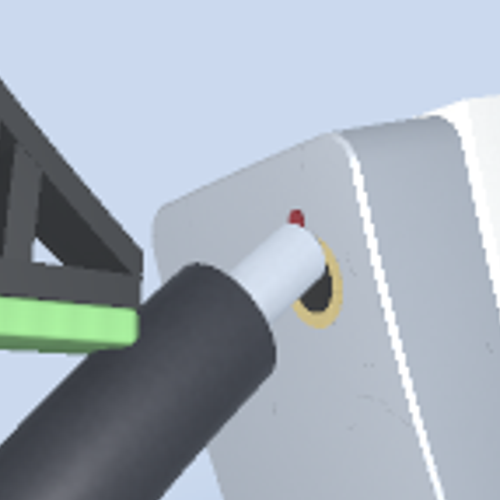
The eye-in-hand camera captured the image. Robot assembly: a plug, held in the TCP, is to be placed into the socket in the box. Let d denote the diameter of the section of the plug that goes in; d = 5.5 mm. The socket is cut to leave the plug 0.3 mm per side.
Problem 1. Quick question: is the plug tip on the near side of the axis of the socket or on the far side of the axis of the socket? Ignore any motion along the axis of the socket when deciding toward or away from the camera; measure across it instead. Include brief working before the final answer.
Tip at (306, 246), socket at (312, 281)
Gap along the axis ≈ 6.5 mm
Pushed straight in, it lands at (360, 231)
Its miss has a component of 58.5 px to the near side
Scale that way ≈ 6.92 px/mm
Offset = 58.5 / 6.92 = 8.5 mm
So: Near side

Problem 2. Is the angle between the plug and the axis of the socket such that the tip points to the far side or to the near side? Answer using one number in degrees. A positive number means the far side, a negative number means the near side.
+1
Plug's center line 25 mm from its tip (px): (107, 444)
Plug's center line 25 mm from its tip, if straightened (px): (51, 329)
